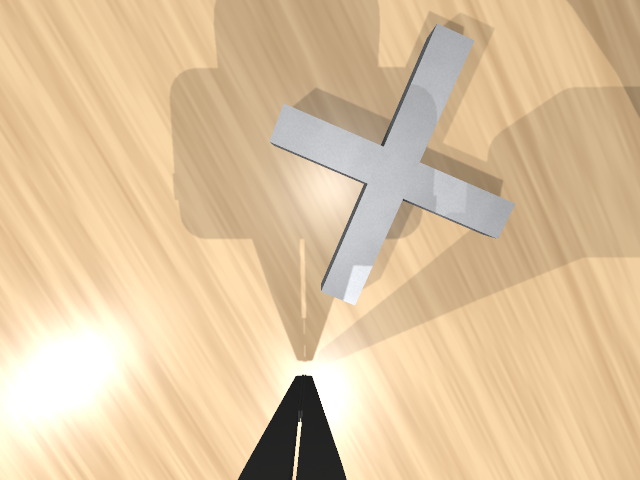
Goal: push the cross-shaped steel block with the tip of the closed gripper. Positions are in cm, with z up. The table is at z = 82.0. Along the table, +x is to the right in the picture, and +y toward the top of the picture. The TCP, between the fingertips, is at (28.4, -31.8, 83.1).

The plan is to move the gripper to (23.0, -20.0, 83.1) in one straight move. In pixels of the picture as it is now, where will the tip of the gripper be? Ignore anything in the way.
(187, 149)

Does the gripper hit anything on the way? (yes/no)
no

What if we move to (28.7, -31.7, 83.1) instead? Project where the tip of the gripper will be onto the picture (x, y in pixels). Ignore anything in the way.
(308, 378)
